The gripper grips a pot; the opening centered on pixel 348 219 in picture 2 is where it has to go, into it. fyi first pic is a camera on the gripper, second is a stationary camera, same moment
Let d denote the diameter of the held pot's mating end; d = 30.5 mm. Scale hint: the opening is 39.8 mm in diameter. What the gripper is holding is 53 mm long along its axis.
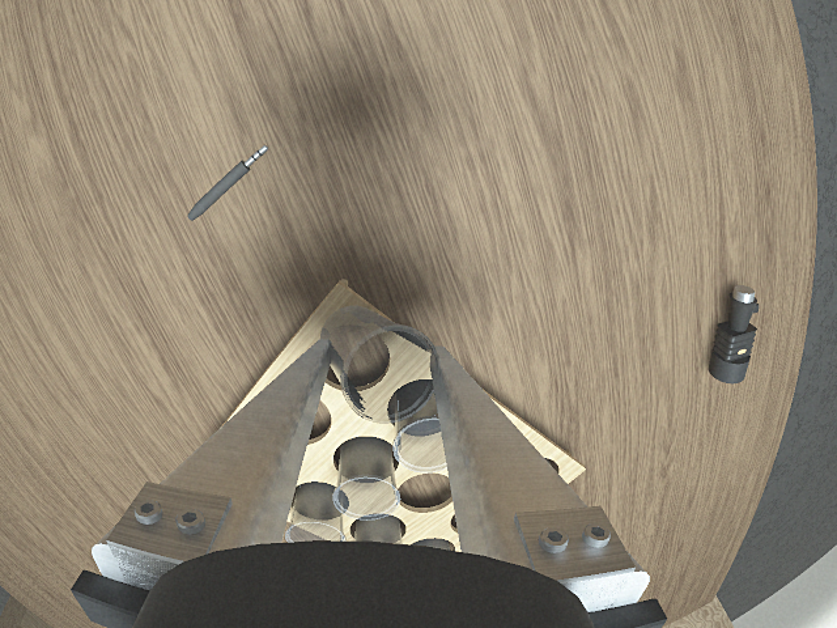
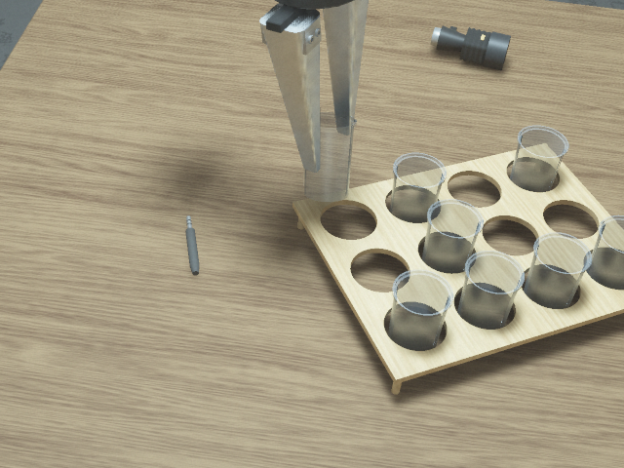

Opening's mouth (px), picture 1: (351, 359)
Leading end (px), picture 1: (352, 337)
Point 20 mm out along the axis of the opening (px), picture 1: (349, 381)
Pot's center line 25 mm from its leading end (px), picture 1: (368, 353)
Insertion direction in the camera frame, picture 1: [-0.07, -0.41, 0.91]
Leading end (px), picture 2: (326, 193)
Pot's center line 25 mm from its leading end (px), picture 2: (327, 159)
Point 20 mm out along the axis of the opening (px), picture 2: (351, 198)
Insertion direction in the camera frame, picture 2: [-0.07, 0.71, 0.70]
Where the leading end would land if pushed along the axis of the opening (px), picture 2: (324, 207)
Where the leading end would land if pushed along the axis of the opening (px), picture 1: (353, 325)
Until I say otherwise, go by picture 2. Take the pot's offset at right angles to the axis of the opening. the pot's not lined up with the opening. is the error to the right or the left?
to the left
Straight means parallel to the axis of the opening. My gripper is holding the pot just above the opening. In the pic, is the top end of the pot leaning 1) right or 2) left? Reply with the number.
2
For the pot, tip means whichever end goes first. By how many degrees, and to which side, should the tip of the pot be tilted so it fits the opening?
4° to the left
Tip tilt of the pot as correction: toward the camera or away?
As correction, the tip should be tilted 21° away from the camera.
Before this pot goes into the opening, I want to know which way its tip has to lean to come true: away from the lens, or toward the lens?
Away from the lens
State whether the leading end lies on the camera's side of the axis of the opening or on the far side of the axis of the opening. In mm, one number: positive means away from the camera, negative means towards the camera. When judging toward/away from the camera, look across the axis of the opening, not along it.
+8.7
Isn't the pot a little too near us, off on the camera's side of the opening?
No
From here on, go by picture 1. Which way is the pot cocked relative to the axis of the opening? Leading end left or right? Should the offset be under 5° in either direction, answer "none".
Left
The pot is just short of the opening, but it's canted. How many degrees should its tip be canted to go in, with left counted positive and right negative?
-17°
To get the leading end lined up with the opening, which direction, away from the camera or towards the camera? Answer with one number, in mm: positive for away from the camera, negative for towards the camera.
+19.6
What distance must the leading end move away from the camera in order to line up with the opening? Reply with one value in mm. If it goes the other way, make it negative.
+19.6
